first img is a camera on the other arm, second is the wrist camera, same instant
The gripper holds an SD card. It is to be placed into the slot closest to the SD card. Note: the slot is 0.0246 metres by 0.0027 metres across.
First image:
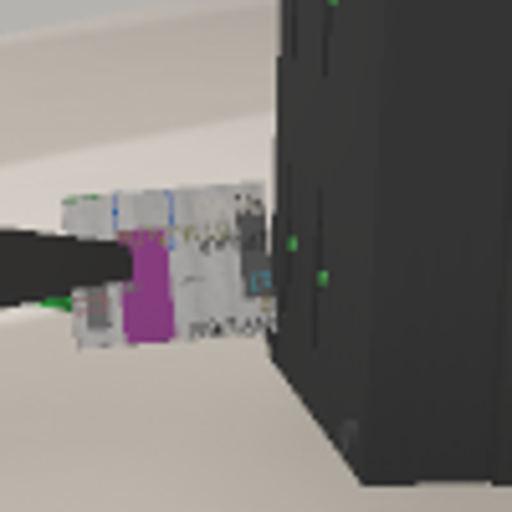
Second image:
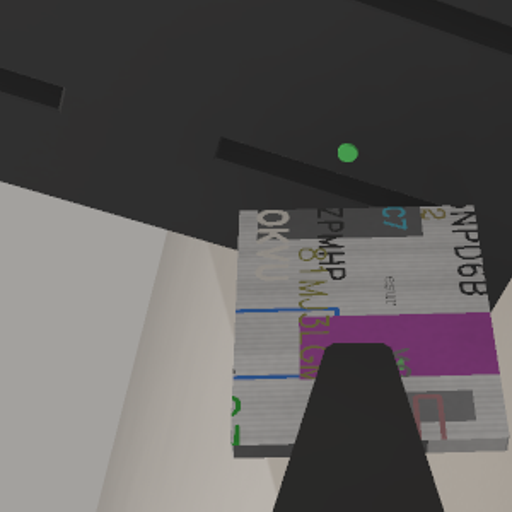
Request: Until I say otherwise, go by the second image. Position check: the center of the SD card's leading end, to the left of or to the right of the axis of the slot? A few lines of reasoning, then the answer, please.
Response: Leading end at (356, 214), slot at (333, 184)
Gap along the axis ≈ 2.6 mm
Pushed straight in, it lands at (357, 199)
Its miss has a component of 24.7 px to the right
Scale that way ≈ 9.61 px/mm
Offset = 24.7 / 9.61 = 2.6 mm
Answer: Right

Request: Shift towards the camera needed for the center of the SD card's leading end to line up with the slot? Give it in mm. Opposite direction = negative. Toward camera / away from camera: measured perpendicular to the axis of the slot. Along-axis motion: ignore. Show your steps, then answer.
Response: The second image: leading end at (356, 214), slot at (333, 184)
The first image: leading end at (269, 256), slot at (287, 239)
Let g be the gap along the axis, d the offset away from the second image's camera, and s the offset to the right in the second image
s ≈ 2.6 mm
In the second image it looks 2.9 mm out along the axis: 0.6 g + 0.8 d - 0.01 s = 2.9
In the first image it looks 2.9 mm out along the axis: 0.98 g + 0.21 d - 0.02 s = 2.9
Solving: g = 2.7 mm, d = 1.7 mm
Answer: 1.7

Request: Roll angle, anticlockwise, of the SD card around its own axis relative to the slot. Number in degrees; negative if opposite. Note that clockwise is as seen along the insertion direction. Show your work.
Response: Across its leading end, its midline runs from (240, 217) to (472, 212)
Matched to the slot, that would run from (244, 185) to (463, 243)
So it's rolled about 20° anticlockwise
Answer: 20

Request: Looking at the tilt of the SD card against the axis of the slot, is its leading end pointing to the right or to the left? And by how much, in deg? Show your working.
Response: Leading end at (356, 214)
10 mm back along its center line: (360, 279)
If it were straight, that would be at (353, 279)
The difference has a component of 6.6 px to the right
At about 10.21 px/mm, that's 6.6 / 10.21 = 0.6 mm
Its rear end leans asin(0.6 / 10) = 3° that way, so its leading end points to the left
Answer: Left, 3°
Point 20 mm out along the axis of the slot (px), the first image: (162, 241)
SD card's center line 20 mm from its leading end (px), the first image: (145, 267)
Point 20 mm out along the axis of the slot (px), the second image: (324, 316)
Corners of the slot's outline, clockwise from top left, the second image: (222, 138), (447, 209), (438, 227), (215, 159)
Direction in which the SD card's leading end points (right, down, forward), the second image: [-0.04, -0.74, 0.67]
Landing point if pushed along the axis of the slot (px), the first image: (285, 256)

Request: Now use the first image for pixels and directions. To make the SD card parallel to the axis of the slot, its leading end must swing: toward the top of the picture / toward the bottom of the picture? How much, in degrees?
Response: Down, 4°
